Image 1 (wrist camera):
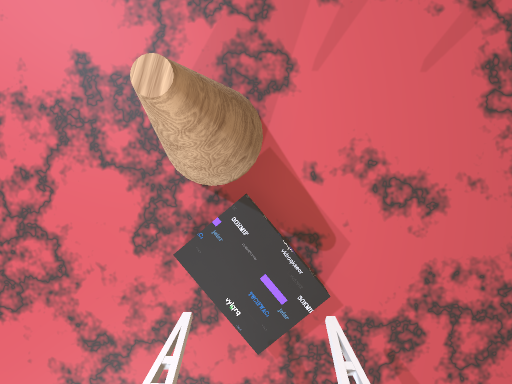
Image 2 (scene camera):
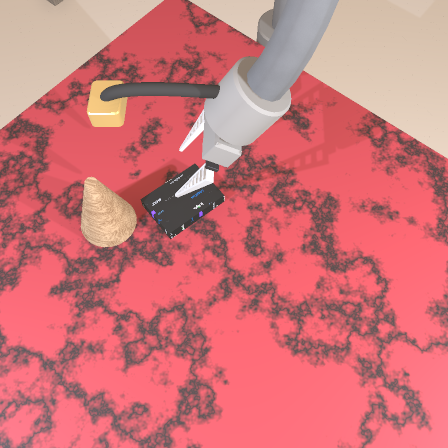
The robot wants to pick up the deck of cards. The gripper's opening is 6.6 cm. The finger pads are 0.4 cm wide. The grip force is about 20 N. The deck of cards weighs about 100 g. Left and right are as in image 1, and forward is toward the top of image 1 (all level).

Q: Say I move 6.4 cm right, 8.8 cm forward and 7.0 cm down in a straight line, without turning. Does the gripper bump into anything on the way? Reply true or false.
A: false
